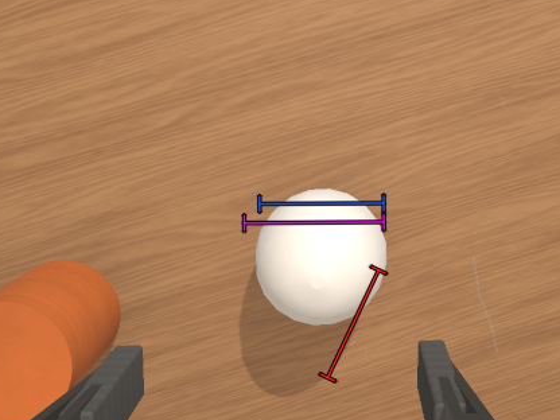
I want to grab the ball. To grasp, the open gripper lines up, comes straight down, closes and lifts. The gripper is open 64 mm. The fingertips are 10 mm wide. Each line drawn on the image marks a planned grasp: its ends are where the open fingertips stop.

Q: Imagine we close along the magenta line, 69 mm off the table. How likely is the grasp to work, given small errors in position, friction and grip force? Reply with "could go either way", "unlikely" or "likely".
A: unlikely
